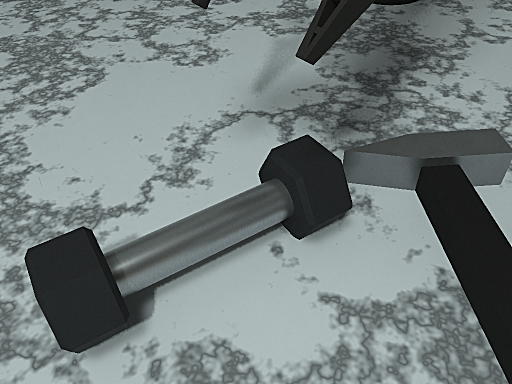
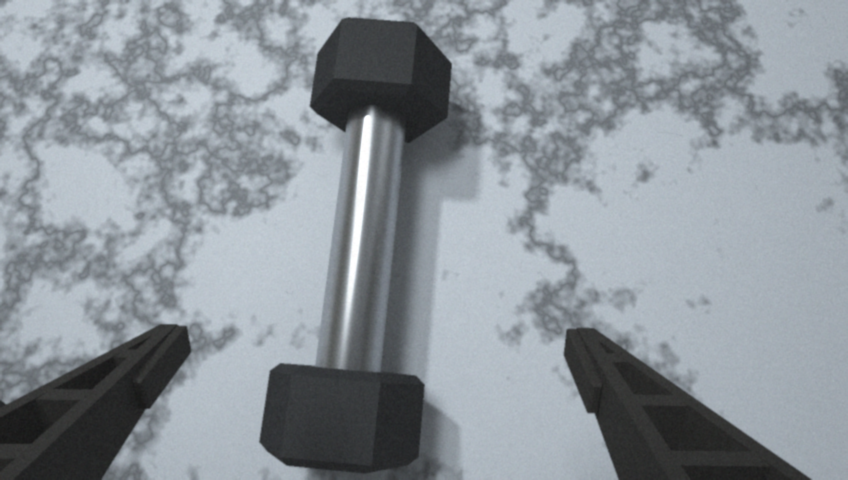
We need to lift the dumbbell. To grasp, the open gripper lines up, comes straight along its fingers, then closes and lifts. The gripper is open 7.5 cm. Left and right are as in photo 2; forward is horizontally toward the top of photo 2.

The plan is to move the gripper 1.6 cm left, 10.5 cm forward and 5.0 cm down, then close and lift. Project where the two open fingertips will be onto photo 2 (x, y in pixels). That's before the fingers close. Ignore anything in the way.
[238, 28] and [461, 29]

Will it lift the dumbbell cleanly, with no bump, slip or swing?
No.
